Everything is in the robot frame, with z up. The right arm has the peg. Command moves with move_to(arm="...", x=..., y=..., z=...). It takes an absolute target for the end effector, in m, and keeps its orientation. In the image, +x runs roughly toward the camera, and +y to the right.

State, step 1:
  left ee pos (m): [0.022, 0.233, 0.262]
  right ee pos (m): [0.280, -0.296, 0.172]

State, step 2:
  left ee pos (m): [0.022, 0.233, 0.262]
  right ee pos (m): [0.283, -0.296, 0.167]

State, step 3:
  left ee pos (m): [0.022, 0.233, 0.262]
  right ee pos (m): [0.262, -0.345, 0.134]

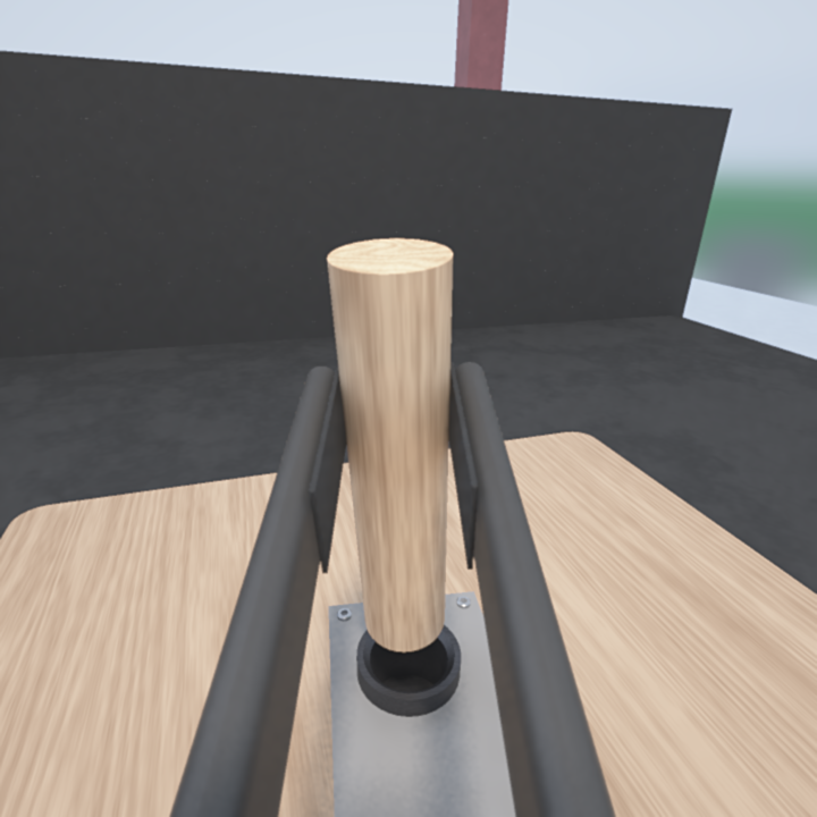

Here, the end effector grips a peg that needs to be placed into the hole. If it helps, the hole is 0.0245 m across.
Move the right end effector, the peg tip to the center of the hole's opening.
move_to(arm="right", x=0.262, y=-0.343, z=0.119)
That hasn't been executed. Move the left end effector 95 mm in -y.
move_to(arm="left", x=0.022, y=0.138, z=0.262)
